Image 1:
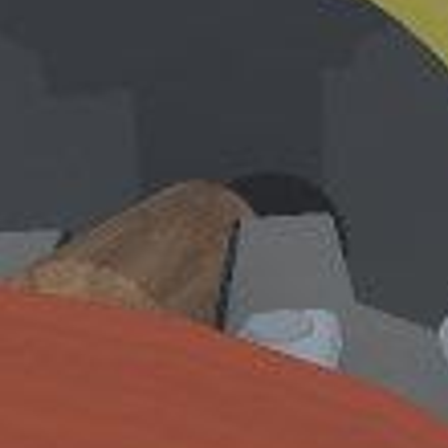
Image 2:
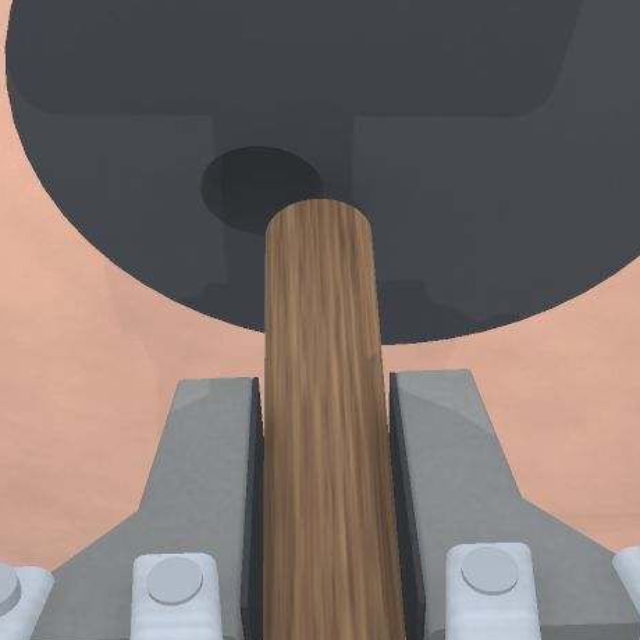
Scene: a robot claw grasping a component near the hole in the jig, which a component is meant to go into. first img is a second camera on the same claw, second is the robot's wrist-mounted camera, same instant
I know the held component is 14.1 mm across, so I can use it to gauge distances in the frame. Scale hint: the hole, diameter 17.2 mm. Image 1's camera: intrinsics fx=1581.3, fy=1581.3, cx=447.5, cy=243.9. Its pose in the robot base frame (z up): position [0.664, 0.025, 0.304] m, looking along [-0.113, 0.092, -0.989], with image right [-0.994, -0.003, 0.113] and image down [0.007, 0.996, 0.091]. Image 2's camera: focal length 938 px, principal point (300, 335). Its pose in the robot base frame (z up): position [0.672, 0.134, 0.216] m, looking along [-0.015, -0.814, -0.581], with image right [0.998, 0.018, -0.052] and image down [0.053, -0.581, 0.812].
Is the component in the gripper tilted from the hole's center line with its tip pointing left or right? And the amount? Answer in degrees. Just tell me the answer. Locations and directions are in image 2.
left, 4°

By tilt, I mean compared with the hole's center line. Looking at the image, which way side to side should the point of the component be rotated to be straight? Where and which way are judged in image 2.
Right

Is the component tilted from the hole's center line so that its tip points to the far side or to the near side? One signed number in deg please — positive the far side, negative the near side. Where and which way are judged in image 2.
1

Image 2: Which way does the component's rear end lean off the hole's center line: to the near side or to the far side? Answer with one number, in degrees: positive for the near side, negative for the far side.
1

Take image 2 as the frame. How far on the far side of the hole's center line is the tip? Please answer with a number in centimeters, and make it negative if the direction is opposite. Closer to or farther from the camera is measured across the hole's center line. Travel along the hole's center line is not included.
0.1
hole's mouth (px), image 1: (271, 247)
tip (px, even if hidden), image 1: (200, 244)
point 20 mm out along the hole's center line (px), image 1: (272, 266)
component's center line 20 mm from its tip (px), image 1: (177, 267)
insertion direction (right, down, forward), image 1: [-0.11, -0.09, 0.99]
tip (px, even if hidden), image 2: (318, 226)
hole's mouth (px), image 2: (262, 192)
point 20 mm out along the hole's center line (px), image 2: (250, 309)
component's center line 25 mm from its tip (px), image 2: (324, 380)
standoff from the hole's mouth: 0.5 cm
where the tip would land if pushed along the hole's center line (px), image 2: (319, 200)
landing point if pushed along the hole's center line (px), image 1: (201, 240)

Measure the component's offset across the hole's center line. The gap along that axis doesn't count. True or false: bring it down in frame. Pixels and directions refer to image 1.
True
